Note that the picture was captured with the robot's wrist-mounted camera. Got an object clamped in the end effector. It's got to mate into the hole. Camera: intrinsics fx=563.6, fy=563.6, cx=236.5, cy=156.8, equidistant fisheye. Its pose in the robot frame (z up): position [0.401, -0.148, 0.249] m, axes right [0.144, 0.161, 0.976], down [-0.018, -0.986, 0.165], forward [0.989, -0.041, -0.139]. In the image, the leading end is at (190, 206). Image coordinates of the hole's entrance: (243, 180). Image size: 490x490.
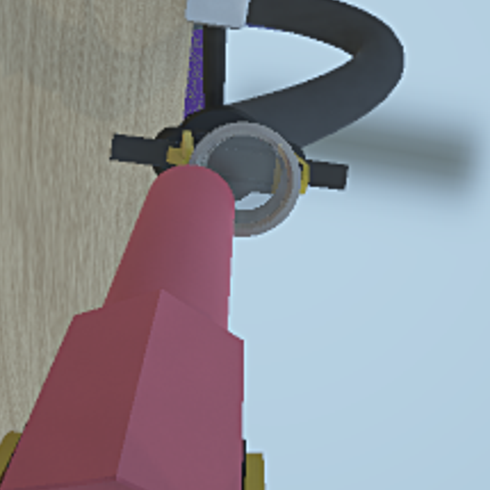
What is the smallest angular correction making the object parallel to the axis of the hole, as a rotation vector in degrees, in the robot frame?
[-2, -2, -18]
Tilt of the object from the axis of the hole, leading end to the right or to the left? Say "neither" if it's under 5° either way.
neither
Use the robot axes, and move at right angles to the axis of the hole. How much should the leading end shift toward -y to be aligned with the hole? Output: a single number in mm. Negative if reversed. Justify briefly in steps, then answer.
Move to the right ≈ 17.5 mm, along [0.13, 0.16, 0.98]
Move toward the bottom of the picture ≈ -8.3 mm, along [0.02, -0.99, 0.16]
y: 17.5 × 0.16 + -8.3 × -0.99 = 11.0 mm
So: -11.0
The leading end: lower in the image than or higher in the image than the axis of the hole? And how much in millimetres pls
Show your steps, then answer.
Leading end at (190, 206), hole at (243, 180)
Gap along the axis ≈ 4.7 mm
Pushed straight in, it lands at (191, 204)
Its miss has a component of 24.4 px toward the bottom of the picture
Scale that way ≈ 2.95 px/mm
Offset = 24.4 / 2.95 = 8.3 mm
So: Lower, 8.3 mm
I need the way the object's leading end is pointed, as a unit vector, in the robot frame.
[0.94, 0.31, -0.17]
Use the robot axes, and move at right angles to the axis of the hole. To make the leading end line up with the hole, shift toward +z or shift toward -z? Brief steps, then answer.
Move to the right ≈ 17.5 mm, along [0.13, 0.16, 0.98]
Move toward the bottom of the picture ≈ -8.3 mm, along [0.02, -0.99, 0.16]
z: 17.5 × 0.98 + -8.3 × 0.16 = 15.8 mm
So: +z
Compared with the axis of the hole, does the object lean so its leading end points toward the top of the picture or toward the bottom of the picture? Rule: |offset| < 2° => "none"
Up
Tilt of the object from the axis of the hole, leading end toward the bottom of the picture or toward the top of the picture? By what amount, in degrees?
Up, 18°
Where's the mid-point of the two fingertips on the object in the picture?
(136, 454)
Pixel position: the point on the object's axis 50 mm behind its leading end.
(171, 290)
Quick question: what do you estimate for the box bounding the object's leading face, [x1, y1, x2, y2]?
[146, 164, 234, 244]
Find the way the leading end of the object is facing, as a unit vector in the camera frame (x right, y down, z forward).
[0.02, -0.35, 0.94]
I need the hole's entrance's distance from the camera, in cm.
19.0 cm
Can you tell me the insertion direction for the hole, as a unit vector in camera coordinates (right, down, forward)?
[0.01, -0.04, 1.00]
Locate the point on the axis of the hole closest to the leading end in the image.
(243, 181)
